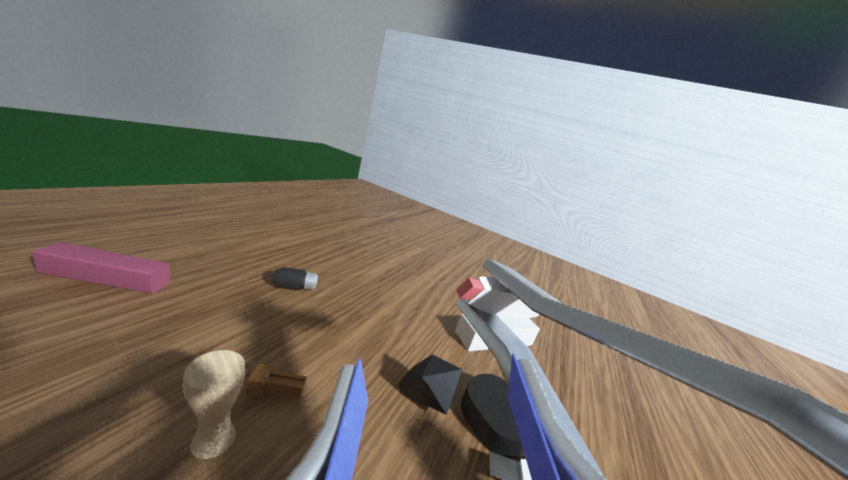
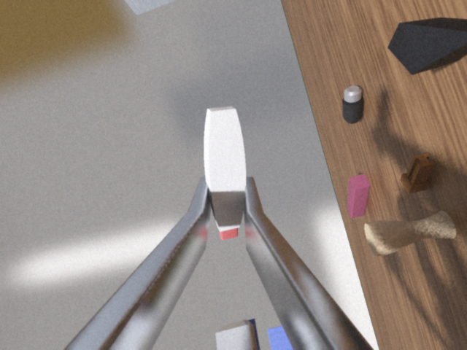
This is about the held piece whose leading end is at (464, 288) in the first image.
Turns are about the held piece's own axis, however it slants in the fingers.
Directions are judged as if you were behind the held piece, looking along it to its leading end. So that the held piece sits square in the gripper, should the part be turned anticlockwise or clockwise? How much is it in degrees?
clockwise, 17°

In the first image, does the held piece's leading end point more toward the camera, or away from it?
toward

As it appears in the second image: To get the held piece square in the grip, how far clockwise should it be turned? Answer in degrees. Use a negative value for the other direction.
+17
